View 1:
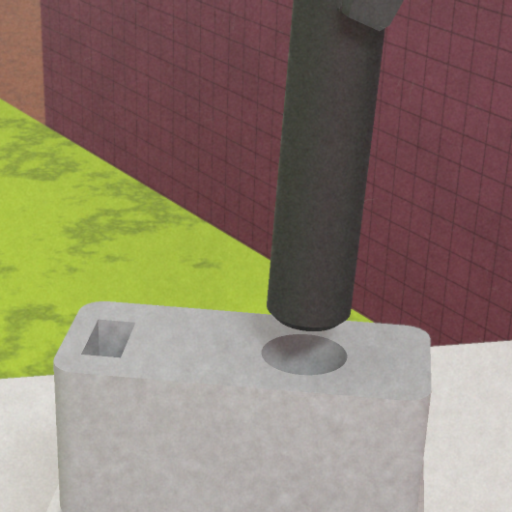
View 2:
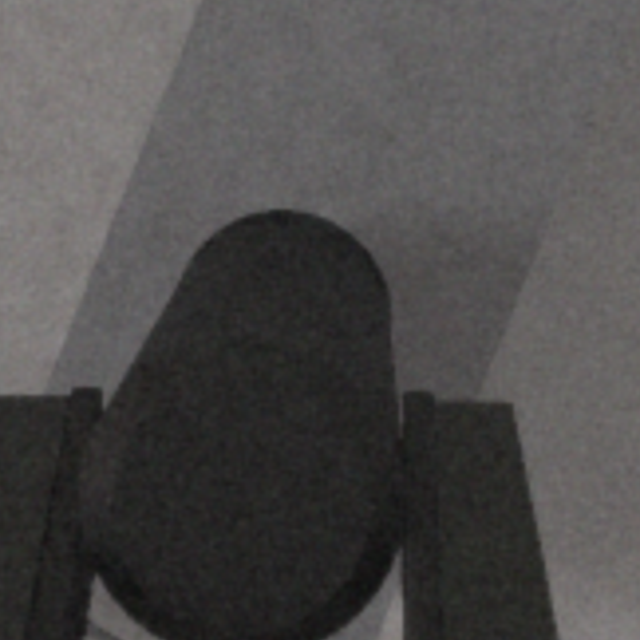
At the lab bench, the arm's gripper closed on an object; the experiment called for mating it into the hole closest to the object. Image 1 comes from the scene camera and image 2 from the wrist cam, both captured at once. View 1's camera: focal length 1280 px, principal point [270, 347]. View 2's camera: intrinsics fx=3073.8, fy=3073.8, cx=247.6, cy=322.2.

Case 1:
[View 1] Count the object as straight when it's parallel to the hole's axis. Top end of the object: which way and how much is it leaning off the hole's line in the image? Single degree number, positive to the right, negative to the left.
2.3°
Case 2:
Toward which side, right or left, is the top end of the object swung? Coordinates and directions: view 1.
right
